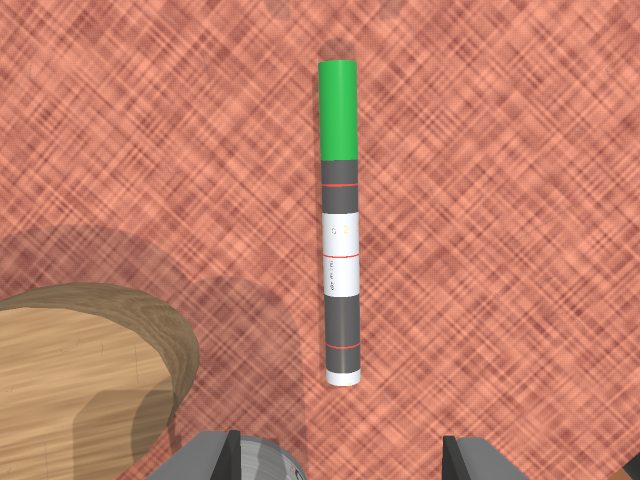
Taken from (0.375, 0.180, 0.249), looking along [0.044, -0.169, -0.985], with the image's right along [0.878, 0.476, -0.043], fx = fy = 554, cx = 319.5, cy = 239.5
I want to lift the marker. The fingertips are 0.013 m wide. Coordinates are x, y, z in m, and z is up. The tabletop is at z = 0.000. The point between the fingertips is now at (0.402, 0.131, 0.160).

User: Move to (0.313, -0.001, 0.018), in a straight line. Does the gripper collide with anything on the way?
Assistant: Yes

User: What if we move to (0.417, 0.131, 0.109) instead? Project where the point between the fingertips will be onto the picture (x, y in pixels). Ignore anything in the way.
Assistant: (390, 382)

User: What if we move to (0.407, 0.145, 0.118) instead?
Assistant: (388, 334)

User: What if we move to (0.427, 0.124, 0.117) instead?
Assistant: (413, 435)
